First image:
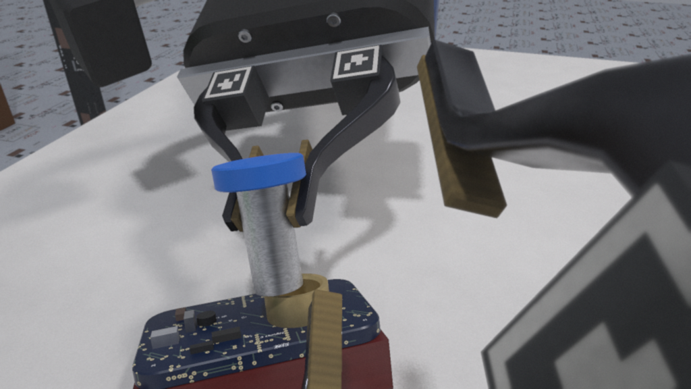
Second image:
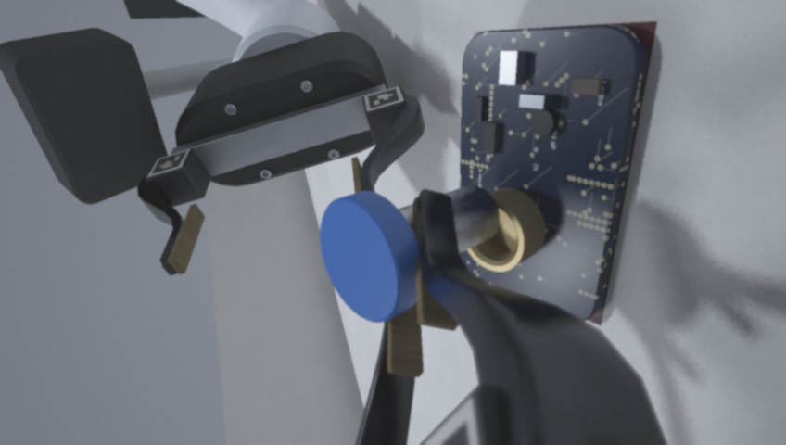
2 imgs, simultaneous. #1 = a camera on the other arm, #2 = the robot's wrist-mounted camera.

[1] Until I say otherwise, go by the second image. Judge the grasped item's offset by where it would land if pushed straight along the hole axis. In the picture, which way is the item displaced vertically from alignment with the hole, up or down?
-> Up

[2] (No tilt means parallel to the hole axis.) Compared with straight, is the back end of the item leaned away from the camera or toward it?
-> Toward the camera

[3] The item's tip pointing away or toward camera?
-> away

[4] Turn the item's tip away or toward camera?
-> toward
